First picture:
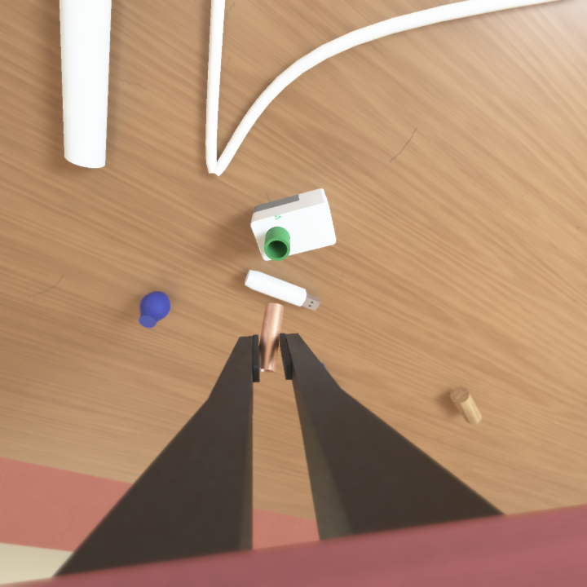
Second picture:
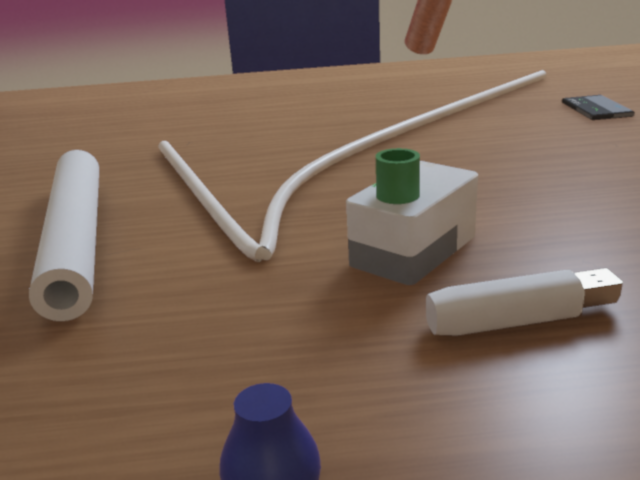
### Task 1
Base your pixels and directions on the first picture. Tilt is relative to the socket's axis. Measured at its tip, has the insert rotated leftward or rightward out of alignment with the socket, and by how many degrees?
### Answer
Rightward, 5°
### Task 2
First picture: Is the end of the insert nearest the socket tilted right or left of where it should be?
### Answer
right
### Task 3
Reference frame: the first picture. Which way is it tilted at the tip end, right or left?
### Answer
right
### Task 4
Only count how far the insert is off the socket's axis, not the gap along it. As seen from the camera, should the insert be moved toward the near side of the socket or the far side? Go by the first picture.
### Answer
near
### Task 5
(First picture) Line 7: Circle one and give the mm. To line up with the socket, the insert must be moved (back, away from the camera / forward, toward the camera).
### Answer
Forward, toward the camera, 10.1 mm
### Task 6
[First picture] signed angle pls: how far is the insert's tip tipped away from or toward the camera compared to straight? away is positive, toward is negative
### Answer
-32°
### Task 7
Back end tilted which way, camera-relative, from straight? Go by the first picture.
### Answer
Away from the camera.
